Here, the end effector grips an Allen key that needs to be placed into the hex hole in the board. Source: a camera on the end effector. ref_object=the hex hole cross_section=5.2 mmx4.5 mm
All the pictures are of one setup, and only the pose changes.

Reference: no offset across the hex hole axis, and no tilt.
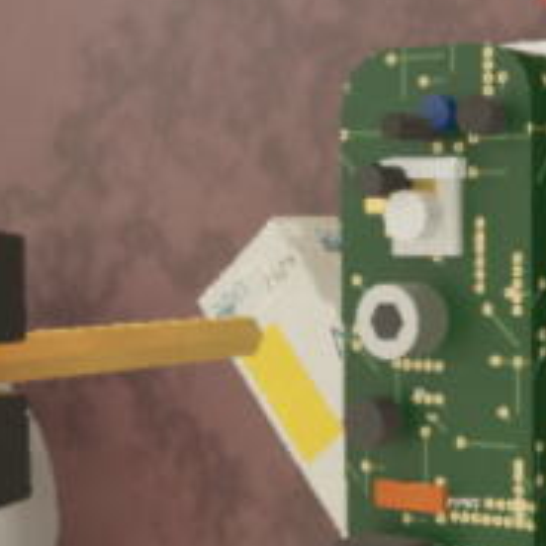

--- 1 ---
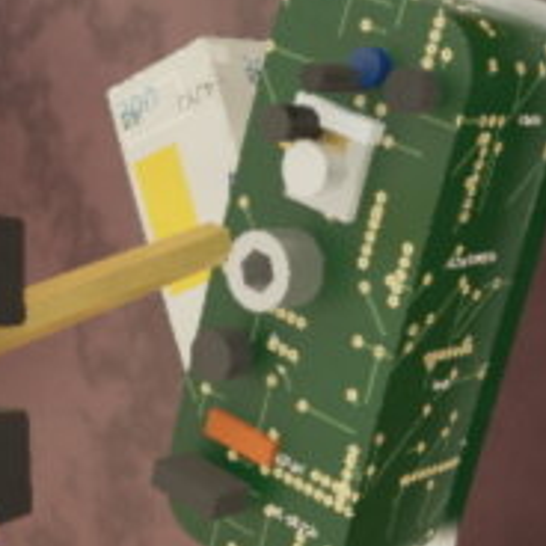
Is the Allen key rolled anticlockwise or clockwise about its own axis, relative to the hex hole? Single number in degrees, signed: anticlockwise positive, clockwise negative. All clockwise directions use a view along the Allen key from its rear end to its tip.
-2

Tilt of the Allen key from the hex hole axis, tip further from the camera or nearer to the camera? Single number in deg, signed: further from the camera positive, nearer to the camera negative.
+3

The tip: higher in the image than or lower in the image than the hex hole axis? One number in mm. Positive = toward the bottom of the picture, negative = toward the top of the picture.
-4

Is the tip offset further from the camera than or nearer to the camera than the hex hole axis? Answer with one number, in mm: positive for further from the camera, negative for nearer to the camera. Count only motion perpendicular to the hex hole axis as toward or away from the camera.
-2

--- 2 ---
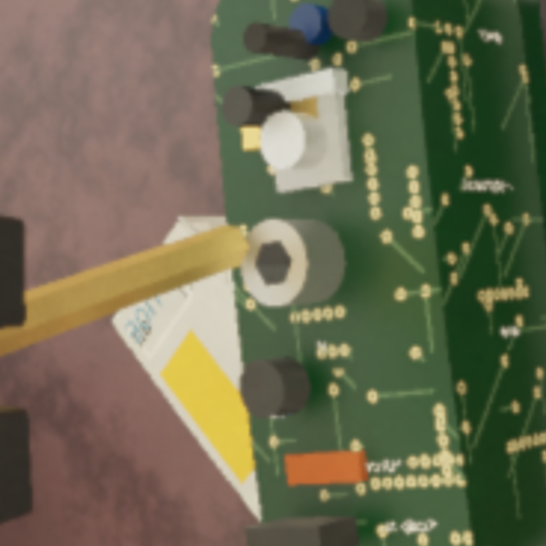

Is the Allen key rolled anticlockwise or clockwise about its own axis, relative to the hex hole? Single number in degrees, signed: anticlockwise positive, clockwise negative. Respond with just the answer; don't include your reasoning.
-14

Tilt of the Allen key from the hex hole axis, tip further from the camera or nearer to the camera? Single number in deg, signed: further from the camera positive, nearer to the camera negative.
+2

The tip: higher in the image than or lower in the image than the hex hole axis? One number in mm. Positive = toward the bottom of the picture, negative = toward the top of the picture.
-2

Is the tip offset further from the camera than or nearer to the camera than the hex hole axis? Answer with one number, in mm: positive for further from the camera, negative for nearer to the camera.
+5

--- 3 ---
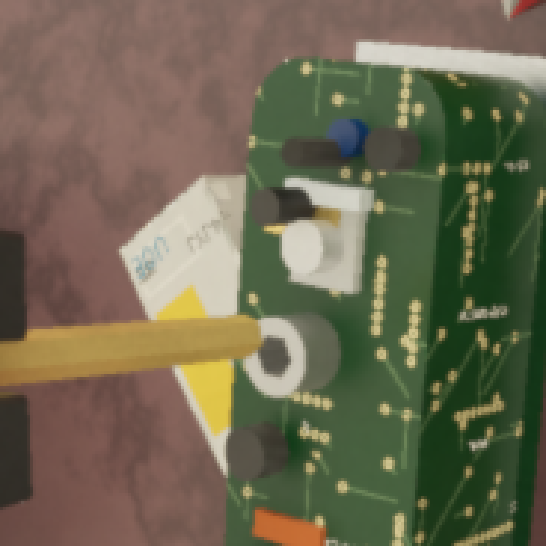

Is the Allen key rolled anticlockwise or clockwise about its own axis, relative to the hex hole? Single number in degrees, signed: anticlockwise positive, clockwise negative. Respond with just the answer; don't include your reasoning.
-10

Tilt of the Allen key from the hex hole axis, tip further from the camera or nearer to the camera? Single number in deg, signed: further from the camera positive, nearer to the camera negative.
+1

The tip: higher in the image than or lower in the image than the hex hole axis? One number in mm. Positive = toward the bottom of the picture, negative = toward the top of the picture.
-3

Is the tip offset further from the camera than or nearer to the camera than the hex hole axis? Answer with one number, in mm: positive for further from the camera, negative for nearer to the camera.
-5
